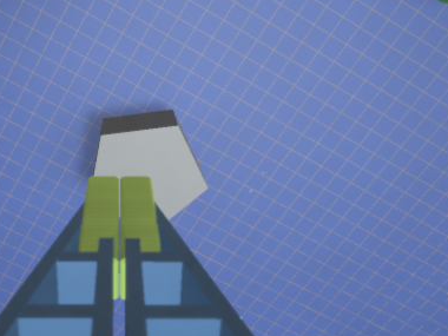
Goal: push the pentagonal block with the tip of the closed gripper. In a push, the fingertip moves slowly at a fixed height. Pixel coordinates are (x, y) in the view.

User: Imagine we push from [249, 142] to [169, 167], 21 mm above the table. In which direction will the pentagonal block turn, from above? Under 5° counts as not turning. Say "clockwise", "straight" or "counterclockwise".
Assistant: straight
